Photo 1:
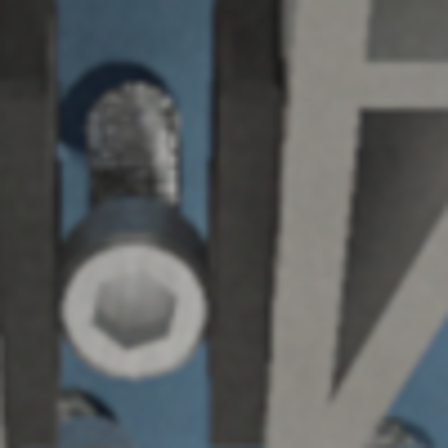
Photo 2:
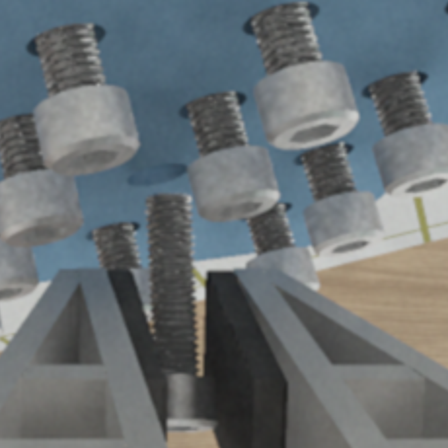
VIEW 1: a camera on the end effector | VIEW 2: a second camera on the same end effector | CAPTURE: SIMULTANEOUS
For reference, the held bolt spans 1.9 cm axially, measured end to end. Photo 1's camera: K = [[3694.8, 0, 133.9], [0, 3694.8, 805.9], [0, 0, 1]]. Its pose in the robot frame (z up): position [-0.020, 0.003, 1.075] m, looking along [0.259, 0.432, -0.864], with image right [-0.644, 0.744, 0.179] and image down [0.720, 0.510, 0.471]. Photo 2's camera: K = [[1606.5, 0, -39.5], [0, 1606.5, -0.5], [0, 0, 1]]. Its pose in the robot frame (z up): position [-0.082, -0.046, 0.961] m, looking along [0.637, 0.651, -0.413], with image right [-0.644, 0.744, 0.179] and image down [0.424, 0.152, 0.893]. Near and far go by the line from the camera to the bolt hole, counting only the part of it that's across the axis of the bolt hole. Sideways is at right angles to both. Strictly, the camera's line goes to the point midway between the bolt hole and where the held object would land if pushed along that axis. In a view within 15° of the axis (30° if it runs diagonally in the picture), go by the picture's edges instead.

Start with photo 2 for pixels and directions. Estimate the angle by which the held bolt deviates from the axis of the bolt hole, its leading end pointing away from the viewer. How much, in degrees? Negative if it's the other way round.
-2
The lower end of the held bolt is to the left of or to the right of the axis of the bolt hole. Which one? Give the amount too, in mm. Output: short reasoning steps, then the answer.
Leading end at (168, 197), bolt hole at (157, 174)
Gap along the axis ≈ 2.2 mm
Pushed straight in, it lands at (162, 172)
Its miss has a component of 4.8 px to the right
Scale that way ≈ 11.87 px/mm
Offset = 4.8 / 11.87 = 0.4 mm
Answer: right, 0.4 mm
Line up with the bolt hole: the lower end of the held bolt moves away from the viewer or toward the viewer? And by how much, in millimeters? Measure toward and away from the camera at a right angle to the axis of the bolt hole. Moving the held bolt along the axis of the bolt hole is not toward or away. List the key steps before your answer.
Photo 2: leading end at (168, 197), bolt hole at (157, 174)
Photo 1: leading end at (134, 125), bolt hole at (117, 119)
Let g be the gap along the axis, d the offset away from photo 2's camera, and s the offset to the right in photo 2
s ≈ 0.4 mm
In photo 2 it looks 2.0 mm out along the axis: 0.96 g + 0.29 d = 2.0
In photo 1 it looks 0.6 mm out along the axis: 0.35 g + 0.89 d + 0.28 s = 0.6
Solving: g = 2.2 mm, d = -0.3 mm
Answer: away, 0.3 mm
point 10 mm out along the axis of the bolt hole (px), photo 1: (160, 194)
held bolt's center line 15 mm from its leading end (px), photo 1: (134, 269)
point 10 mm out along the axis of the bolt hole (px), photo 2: (185, 288)
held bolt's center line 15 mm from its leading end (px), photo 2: (176, 379)
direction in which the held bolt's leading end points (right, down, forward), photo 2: [0.00, -0.93, 0.36]
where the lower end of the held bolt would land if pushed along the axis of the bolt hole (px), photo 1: (125, 109)
